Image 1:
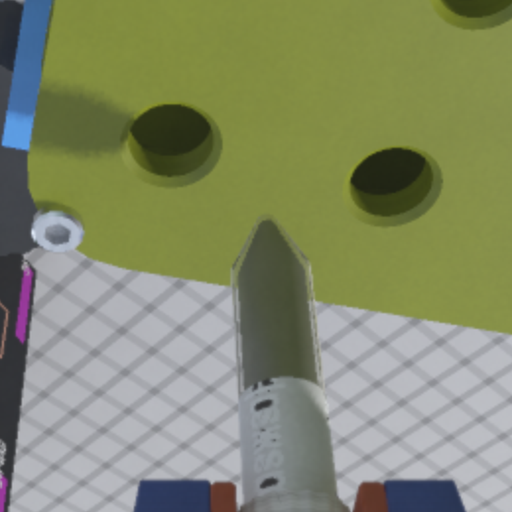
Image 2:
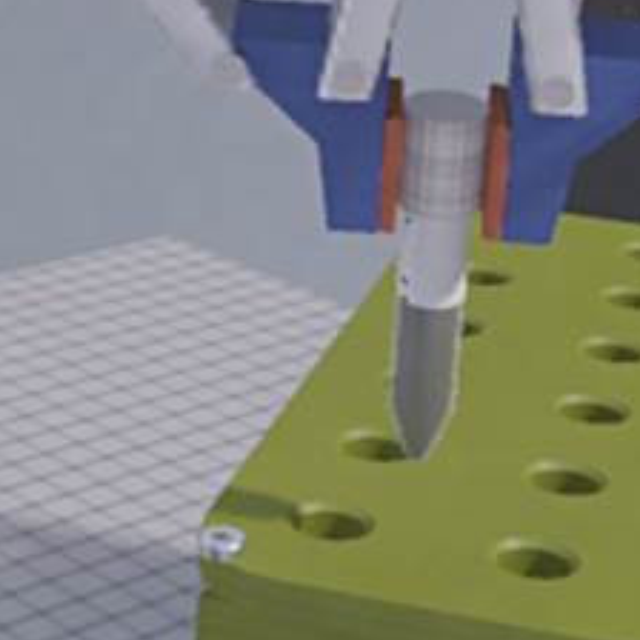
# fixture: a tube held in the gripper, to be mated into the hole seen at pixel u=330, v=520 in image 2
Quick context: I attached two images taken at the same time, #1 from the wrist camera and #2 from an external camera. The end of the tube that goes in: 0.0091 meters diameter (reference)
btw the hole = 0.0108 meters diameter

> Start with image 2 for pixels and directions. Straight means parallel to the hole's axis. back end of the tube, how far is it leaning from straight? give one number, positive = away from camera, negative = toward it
-8°
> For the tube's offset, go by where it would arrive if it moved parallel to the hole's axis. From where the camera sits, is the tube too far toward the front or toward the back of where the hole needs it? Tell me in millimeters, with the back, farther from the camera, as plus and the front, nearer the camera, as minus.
-2.6 mm
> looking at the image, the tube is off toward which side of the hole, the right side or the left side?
the right side
